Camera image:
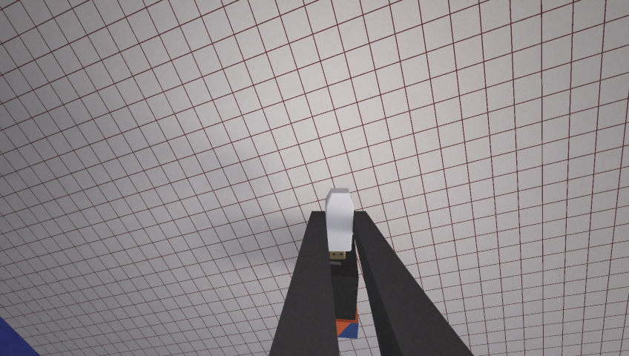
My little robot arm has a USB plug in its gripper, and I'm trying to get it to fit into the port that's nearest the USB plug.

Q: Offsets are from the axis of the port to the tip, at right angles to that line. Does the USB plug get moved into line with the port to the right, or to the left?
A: left
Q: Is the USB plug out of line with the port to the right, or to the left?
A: right
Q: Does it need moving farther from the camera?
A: Yes.
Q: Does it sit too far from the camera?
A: No.
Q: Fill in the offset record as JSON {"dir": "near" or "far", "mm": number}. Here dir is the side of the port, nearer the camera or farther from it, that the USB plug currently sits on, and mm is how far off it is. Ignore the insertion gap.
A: {"dir": "near", "mm": 1.1}
